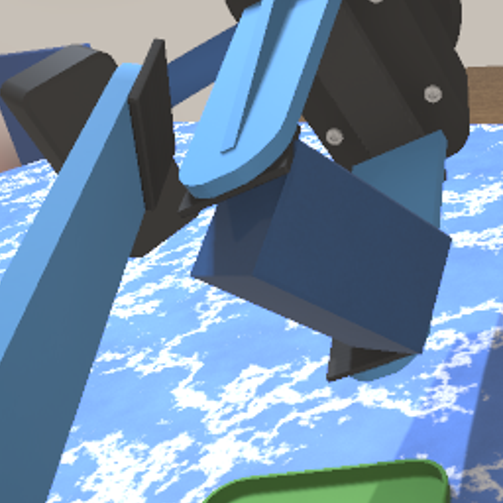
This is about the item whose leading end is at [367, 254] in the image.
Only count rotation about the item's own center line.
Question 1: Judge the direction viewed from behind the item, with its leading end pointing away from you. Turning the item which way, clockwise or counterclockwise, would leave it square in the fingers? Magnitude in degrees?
counterclockwise, 20 degrees
